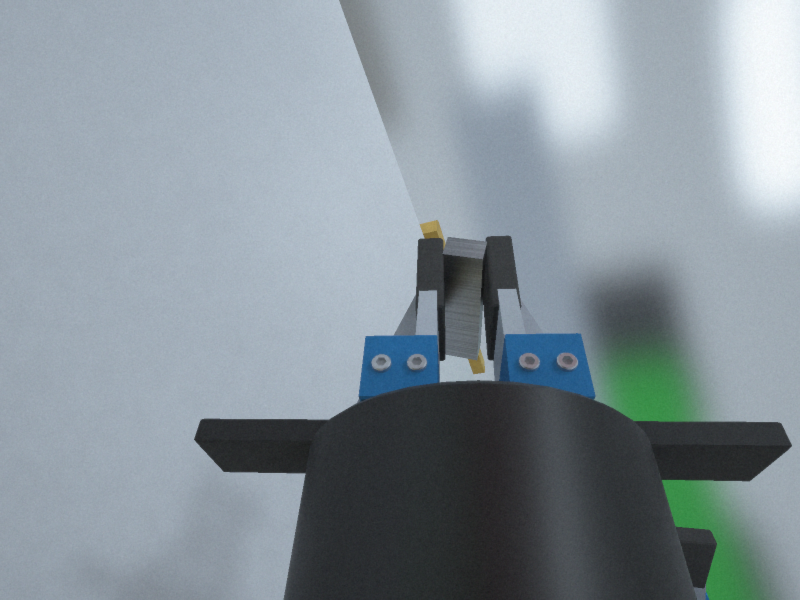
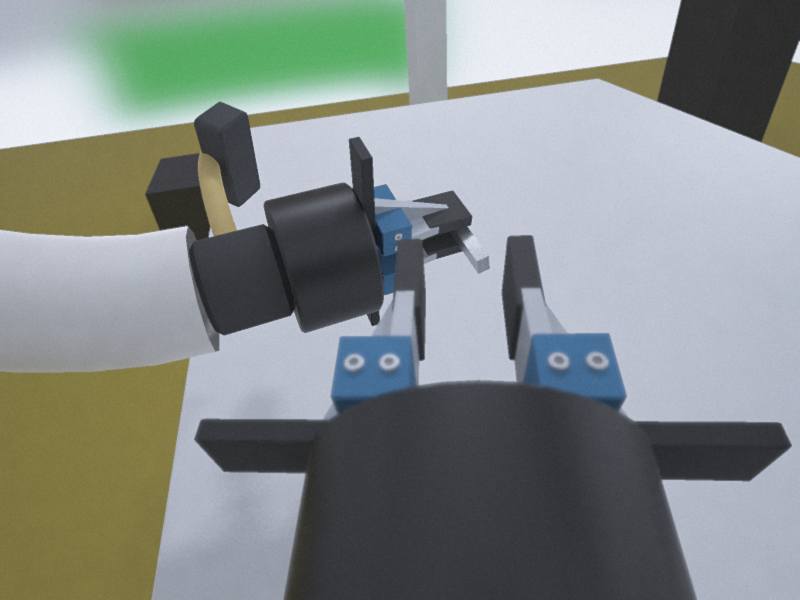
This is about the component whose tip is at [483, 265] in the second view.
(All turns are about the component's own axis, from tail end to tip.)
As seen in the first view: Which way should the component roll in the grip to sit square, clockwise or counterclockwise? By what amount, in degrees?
Counterclockwise, 13°
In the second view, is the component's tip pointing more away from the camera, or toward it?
Toward
